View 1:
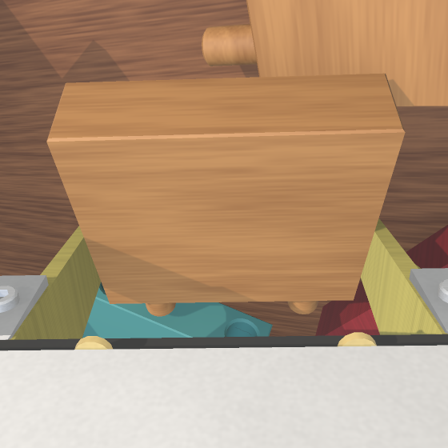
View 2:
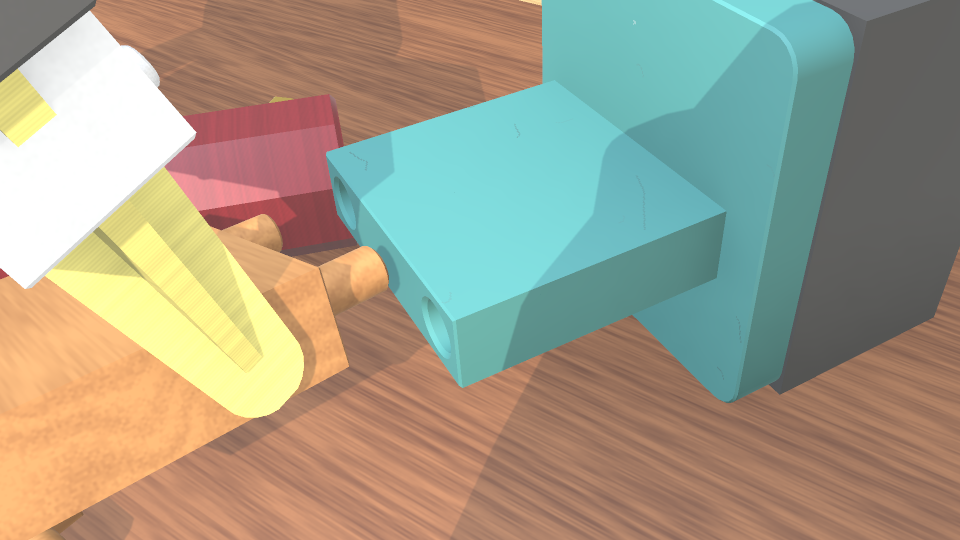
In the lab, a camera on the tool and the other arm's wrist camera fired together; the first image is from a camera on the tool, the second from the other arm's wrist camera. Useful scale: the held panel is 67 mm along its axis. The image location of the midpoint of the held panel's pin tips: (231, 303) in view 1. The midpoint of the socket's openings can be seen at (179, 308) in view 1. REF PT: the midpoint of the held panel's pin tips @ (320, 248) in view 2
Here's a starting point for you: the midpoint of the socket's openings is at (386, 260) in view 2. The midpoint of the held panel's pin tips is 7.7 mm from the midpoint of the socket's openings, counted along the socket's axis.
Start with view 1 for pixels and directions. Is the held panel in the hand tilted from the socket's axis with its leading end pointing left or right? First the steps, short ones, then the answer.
Leading end at (231, 303)
50 mm back along its center line: (226, 172)
If it were straight, that would be at (281, 177)
The difference has a component of 54.1 px left
At about 4.93 px/mm, that's 54.1 / 4.93 = 11.0 mm
Its rear end leans asin(11.0 / 50) = 13° that way, so its leading end points right
Answer: right

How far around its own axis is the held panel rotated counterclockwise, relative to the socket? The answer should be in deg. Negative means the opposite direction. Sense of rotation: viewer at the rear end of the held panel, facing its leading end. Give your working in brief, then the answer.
Across its leading end, its midline runs from (147, 304) to (316, 302)
Matched to the socket, that would run from (154, 281) to (315, 327)
So it's rolled about 19° counterclockwise
Answer: +19

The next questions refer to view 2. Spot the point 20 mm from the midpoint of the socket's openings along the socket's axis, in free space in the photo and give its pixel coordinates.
(274, 300)

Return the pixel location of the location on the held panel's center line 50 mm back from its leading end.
(40, 373)

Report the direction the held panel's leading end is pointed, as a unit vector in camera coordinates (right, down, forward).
[0.76, -0.39, 0.52]

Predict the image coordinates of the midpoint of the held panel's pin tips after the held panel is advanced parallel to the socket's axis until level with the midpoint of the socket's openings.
(359, 234)

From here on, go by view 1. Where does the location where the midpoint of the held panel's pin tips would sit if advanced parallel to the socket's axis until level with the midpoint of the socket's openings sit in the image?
(226, 317)

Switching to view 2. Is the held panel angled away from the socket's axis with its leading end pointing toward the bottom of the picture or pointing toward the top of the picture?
up

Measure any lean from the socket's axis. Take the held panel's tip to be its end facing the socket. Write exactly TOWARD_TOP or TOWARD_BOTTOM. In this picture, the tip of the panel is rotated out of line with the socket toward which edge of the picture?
TOWARD_TOP

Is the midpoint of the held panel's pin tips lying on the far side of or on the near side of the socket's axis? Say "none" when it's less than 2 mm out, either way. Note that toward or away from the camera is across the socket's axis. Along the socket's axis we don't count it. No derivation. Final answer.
far side

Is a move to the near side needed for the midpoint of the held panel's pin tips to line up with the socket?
yes
